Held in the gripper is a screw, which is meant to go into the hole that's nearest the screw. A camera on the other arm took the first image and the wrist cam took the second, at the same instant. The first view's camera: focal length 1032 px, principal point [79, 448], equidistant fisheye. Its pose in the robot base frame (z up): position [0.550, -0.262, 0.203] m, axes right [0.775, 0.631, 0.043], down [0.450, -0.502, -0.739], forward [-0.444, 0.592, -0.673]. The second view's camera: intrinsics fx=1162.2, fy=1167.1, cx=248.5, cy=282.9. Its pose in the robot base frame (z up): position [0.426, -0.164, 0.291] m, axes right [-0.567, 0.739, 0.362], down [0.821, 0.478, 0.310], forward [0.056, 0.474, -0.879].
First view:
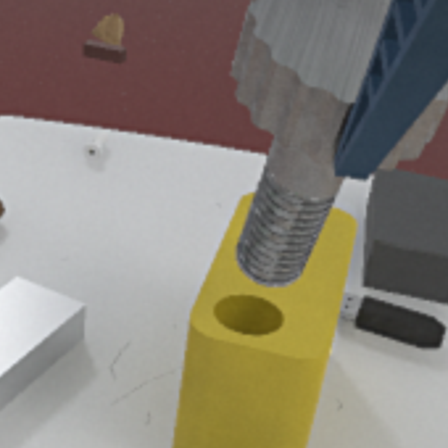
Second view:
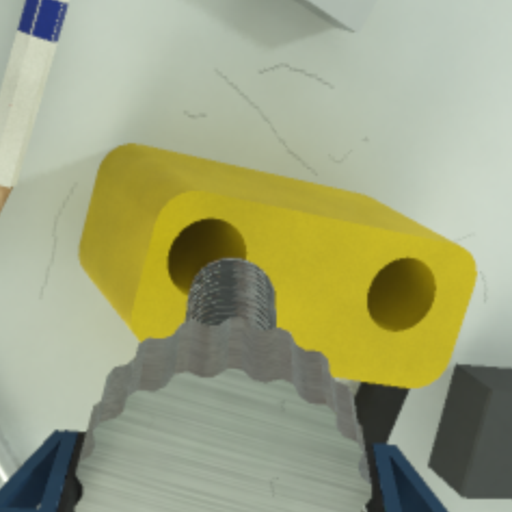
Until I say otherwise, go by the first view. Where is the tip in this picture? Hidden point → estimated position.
[269, 260]
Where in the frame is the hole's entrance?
[248, 314]
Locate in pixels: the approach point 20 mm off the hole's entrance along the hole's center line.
[259, 254]
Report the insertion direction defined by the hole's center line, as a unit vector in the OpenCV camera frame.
[-0.04, 0.74, 0.67]
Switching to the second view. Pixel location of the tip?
[231, 296]
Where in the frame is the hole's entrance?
[207, 259]
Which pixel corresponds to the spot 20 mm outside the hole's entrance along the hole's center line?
[236, 285]
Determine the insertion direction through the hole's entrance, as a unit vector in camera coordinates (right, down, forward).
[-0.36, -0.31, 0.88]
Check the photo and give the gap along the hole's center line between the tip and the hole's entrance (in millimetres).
19.0 mm
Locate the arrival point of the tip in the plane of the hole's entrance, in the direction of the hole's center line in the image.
[204, 270]
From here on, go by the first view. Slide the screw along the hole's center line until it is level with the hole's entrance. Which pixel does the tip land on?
[259, 316]
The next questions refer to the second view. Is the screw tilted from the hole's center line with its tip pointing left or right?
Right
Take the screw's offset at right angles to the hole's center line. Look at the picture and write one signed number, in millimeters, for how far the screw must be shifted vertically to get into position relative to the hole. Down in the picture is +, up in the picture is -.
-2.9 mm
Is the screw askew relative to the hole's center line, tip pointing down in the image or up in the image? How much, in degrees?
Up, 3°
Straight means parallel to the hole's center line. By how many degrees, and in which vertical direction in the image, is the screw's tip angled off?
3° up
